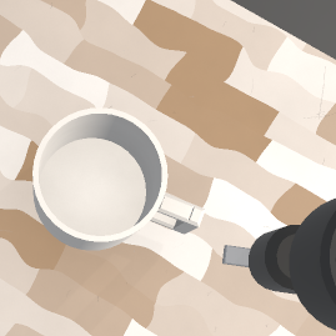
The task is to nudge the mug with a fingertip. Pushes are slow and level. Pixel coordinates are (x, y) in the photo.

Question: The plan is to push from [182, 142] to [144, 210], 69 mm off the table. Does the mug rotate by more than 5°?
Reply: Yes.
